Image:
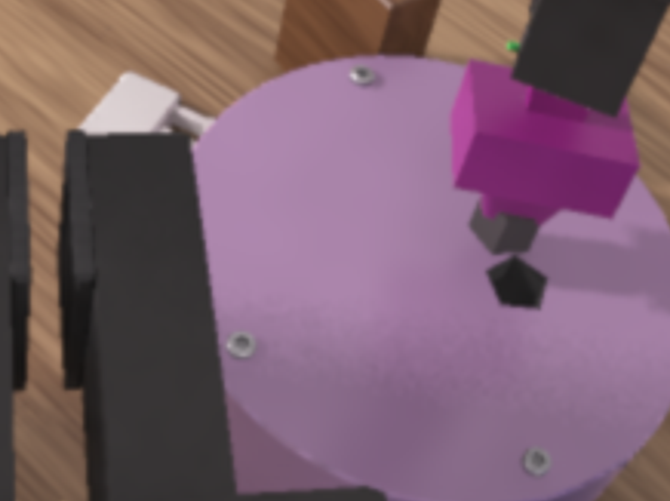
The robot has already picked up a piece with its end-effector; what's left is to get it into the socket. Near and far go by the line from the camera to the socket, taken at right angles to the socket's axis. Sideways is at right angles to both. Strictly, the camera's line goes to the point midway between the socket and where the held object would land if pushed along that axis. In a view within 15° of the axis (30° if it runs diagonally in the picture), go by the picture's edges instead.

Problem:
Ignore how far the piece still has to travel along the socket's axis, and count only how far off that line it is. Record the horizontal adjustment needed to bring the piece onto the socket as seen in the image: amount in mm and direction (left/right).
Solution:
8.4 mm right
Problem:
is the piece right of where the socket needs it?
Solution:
no
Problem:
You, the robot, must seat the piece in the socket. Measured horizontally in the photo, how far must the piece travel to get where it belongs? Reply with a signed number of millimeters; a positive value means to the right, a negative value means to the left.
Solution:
+8.4 mm
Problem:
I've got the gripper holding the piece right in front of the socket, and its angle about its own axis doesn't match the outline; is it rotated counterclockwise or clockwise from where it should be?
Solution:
It's rotated 14° counterclockwise from where it should be.
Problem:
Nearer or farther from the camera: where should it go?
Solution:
nearer
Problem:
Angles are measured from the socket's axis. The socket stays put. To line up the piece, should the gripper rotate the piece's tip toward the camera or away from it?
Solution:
Rotate the tip 5° away from the camera.
